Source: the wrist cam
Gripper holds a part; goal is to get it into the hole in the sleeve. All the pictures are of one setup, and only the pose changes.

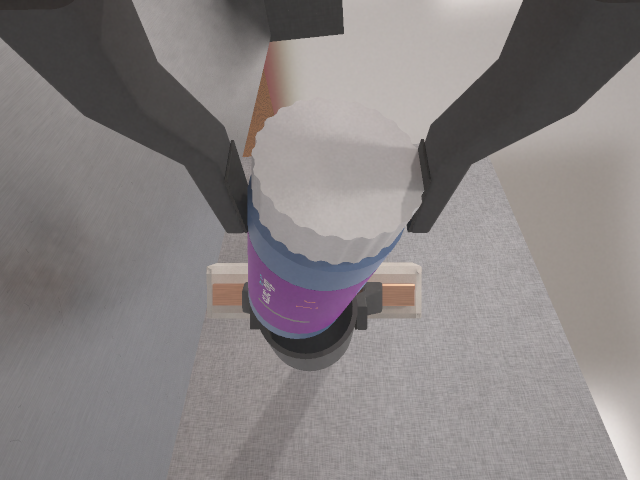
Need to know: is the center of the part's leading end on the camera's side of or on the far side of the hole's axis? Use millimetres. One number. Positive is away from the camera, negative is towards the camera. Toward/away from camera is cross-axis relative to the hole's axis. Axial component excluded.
3
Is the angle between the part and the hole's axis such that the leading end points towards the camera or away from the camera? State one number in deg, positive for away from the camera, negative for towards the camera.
2
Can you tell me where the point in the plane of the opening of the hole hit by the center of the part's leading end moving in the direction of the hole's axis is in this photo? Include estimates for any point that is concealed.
(299, 302)
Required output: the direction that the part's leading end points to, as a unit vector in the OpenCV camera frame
[-0.17, 0.45, 0.87]

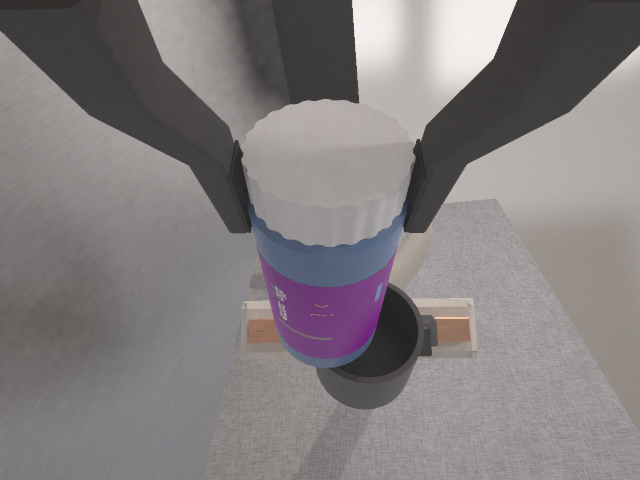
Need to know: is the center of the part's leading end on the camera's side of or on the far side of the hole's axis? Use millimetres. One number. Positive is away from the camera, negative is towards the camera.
1
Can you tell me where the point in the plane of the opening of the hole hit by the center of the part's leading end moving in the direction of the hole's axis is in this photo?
(325, 322)
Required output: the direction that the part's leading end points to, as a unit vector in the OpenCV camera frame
[0.00, 0.62, 0.78]

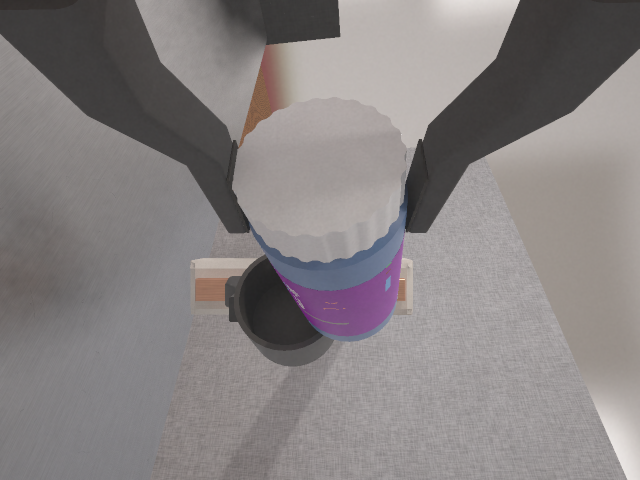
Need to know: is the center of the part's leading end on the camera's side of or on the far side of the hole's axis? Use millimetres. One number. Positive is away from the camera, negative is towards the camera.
-3
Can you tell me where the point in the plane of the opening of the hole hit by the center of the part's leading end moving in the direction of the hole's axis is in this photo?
(348, 297)
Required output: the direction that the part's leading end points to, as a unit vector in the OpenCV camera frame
[0.15, 0.47, 0.87]

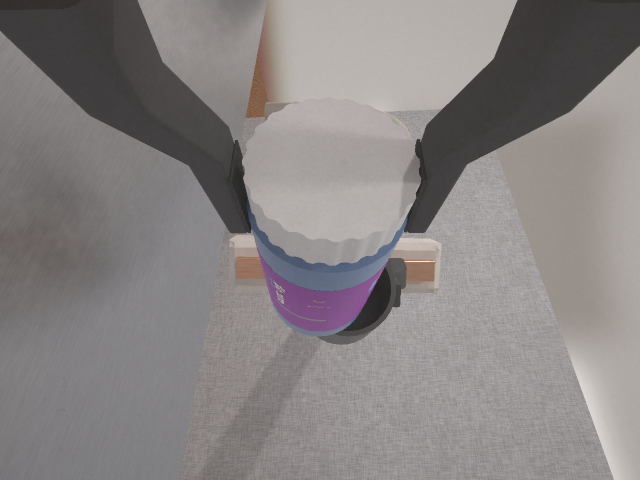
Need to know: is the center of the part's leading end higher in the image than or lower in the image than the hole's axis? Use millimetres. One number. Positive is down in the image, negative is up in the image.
5
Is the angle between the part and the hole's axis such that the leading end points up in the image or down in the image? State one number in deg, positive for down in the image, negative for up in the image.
5
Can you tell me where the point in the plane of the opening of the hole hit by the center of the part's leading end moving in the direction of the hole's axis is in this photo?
(317, 296)
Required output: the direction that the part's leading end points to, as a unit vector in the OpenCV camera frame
[-0.05, 0.44, 0.90]
